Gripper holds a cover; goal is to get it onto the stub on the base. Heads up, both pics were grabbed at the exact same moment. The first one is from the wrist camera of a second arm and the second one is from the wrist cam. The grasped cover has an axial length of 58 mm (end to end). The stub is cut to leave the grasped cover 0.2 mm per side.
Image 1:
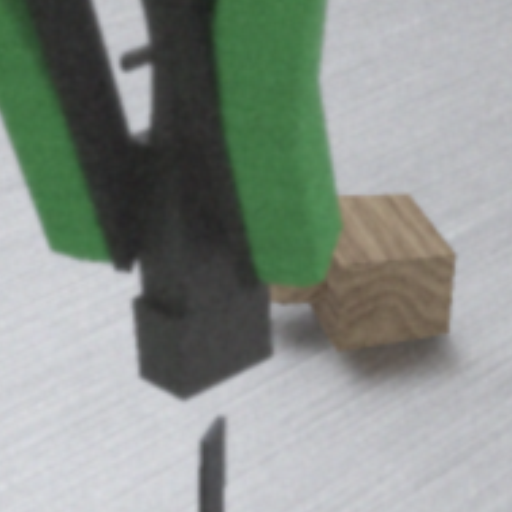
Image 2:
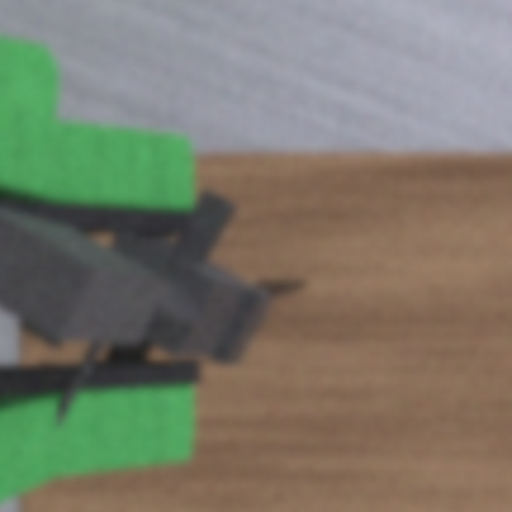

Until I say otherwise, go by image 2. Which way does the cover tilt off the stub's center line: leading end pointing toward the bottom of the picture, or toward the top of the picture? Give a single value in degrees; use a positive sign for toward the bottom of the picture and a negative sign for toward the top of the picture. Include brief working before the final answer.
Leading end at [200, 300]
50 mm back along its center line: [55, 277]
If it were straight, that would be at [102, 324]
The difference has a component of 46.8 px toward the top of the picture
At about 17.21 px/mm, that's 46.8 / 17.21 = 2.7 mm
Its back end leans asin(2.7 / 50) = 3° that way, so its leading end points toward the bottom of the picture
Final answer: 3

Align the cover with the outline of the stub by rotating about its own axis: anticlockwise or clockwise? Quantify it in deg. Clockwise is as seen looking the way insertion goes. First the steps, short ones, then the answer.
Across its leading end, its midline runs from [182, 334] to [219, 266]
Matched to the stub, that would run from [200, 339] to [201, 261]
So it's rolled about 29° clockwise
Final answer: 29 degrees anticlockwise

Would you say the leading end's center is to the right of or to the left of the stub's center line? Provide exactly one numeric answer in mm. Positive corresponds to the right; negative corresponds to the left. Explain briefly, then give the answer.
Leading end at [200, 300], stub at [233, 297]
Gap along the axis ≈ 7.1 mm
Pushed straight on, it lands at [210, 298]
Its miss has a component of 22.8 px to the left
Scale that way ≈ 11.63 px/mm
Offset = 22.8 / 11.63 = 2.0 mm
Final answer: -2.0

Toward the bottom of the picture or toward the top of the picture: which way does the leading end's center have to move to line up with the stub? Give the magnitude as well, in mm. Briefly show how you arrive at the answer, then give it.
Leading end at [200, 300], stub at [233, 297]
Gap along the axis ≈ 7.1 mm
Pushed straight on, it lands at [210, 298]
Its miss has a component of 1.1 px toward the bottom of the picture
Scale that way ≈ 11.69 px/mm
Offset = 1.1 / 11.69 = 0.1 mm
Final answer: 0.1 mm up

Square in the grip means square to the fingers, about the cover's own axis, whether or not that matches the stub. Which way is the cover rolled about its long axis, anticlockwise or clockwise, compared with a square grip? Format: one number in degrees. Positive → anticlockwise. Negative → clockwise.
-29
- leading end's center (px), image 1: [206, 369]
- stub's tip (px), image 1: [212, 428]
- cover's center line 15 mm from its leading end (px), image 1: [194, 213]
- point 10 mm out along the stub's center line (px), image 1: [213, 330]
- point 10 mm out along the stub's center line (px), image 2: [220, 300]
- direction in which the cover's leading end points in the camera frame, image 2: [0.13, 0.03, 0.99]
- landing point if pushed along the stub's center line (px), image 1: [206, 438]
